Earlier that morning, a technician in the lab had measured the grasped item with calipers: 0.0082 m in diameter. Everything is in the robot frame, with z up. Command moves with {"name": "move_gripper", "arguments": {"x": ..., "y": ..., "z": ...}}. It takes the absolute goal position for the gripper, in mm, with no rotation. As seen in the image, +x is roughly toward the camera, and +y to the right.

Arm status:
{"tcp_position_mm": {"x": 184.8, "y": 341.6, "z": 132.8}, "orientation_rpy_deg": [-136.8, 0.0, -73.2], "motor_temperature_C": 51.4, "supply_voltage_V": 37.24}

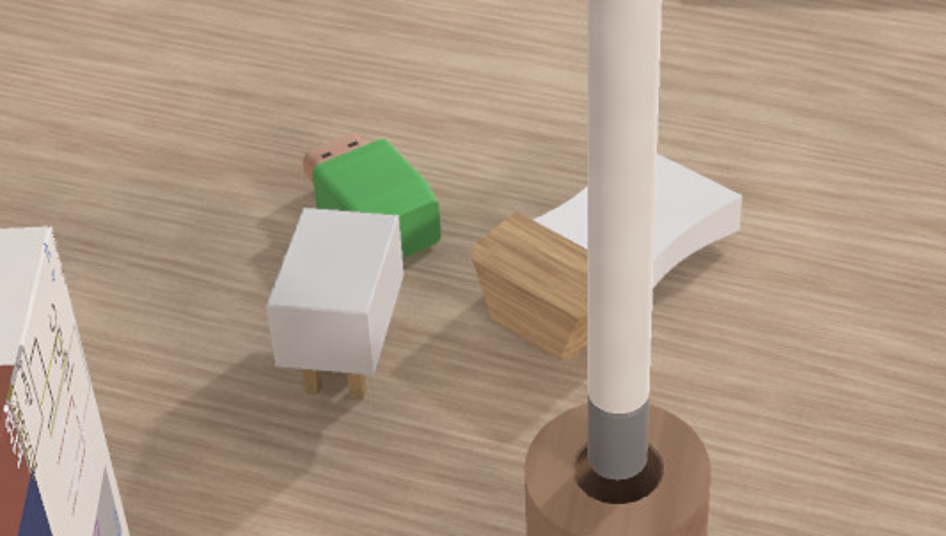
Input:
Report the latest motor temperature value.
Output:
51.4 C
